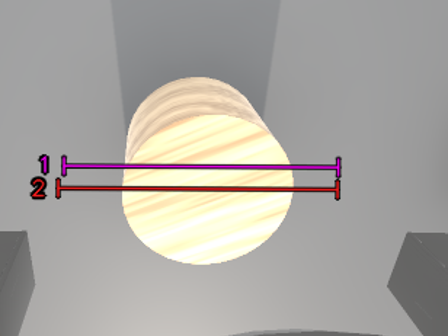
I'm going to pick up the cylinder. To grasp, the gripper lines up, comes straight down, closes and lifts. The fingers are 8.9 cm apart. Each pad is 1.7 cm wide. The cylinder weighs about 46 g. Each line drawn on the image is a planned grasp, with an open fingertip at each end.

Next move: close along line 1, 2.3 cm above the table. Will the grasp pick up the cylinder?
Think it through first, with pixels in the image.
Open fingertips: (64, 165) and (338, 167)
Way in: clear.
The fingers overlap it by 1.7 cm from their tips.
Width at the pads: 4.8 cm
Once gripped, the pads press on it head-on.
Weight: about 46 g
Center of mass: (199, 166), 0.2 cm horizontally from the middle of where it's gripped
The pads can hold that.
Answer: Yes.
